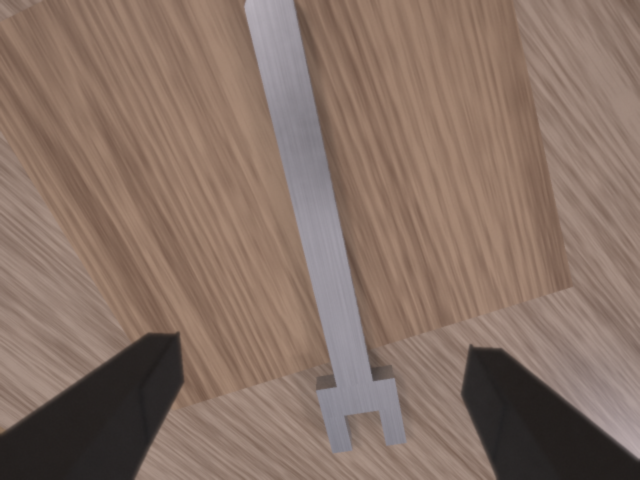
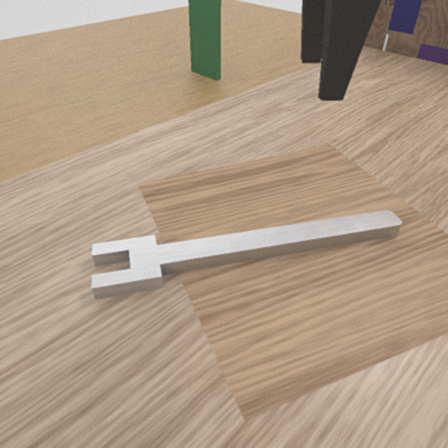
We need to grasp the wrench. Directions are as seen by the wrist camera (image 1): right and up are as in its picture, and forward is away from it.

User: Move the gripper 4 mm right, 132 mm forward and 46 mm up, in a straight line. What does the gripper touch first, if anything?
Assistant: Nothing
